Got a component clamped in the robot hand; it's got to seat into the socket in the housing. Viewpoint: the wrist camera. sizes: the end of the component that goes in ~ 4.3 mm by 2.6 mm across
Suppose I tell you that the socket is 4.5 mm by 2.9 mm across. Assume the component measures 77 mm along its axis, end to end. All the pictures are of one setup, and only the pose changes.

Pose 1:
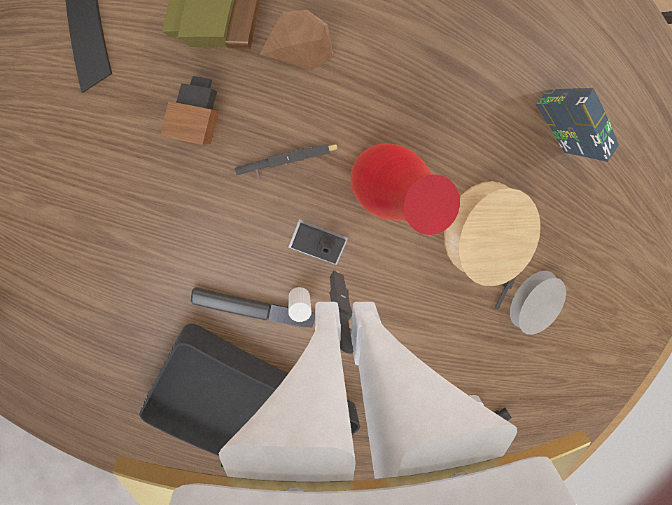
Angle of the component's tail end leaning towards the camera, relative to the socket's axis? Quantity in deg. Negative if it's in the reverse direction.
0.0
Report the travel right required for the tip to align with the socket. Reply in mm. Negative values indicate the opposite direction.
-5
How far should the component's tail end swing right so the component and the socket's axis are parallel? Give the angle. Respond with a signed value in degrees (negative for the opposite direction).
0.0
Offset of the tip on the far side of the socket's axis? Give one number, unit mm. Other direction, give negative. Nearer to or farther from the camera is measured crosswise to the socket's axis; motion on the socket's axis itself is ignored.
-2
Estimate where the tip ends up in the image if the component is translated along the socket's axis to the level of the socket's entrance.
(332, 248)

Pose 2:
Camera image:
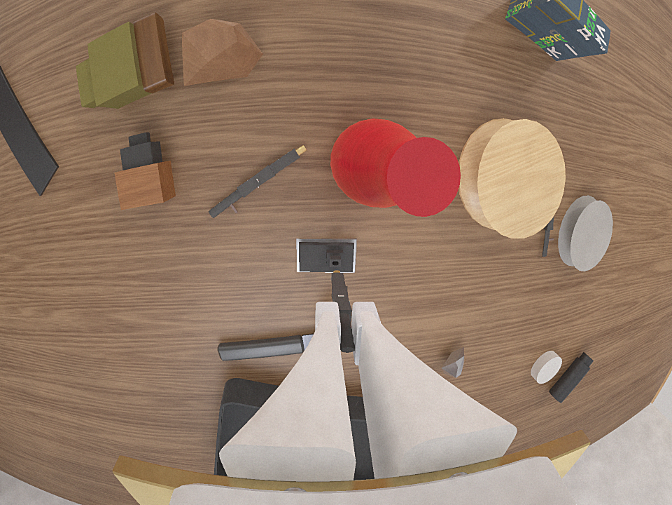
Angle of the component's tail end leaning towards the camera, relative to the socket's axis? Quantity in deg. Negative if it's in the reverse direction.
0.0
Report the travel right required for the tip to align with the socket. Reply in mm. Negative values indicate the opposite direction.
0
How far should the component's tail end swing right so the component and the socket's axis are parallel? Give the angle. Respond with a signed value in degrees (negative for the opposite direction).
0.0
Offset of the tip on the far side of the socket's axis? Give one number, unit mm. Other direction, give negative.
0
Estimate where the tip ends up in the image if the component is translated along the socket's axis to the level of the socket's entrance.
(335, 263)

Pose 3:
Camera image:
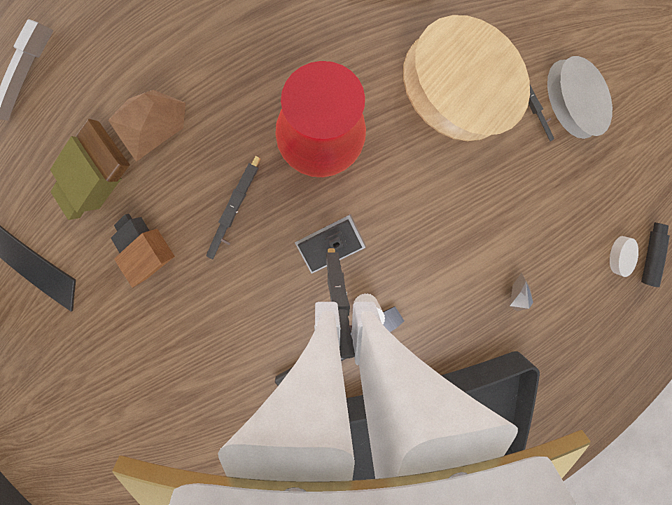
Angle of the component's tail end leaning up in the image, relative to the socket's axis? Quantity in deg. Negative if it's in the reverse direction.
-20.7
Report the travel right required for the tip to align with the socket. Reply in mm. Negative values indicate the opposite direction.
3
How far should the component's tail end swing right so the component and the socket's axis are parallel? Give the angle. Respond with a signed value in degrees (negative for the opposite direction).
-6.0
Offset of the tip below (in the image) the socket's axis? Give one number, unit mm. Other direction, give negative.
1
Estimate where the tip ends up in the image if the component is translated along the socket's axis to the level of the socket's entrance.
(331, 245)
